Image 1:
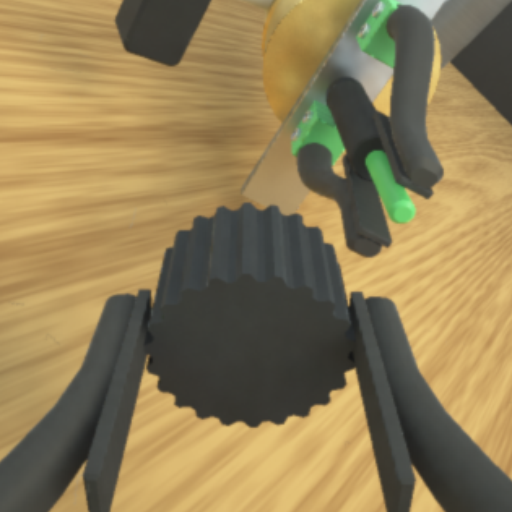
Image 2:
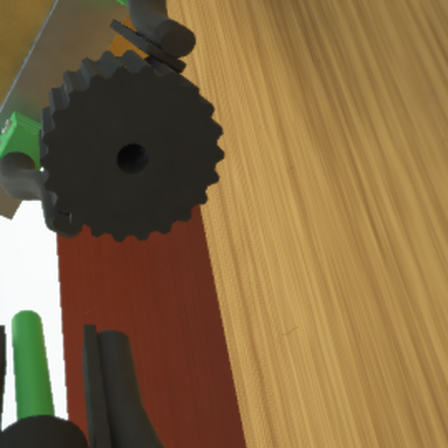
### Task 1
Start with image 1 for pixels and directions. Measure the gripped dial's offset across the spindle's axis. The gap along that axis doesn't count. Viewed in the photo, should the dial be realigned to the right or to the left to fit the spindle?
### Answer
Right

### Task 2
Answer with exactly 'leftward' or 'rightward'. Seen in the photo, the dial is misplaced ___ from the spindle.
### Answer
leftward

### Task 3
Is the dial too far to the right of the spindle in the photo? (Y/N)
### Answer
N

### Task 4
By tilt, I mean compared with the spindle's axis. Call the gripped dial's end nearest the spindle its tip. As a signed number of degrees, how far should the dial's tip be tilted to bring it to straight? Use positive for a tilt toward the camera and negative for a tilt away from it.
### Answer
-4°
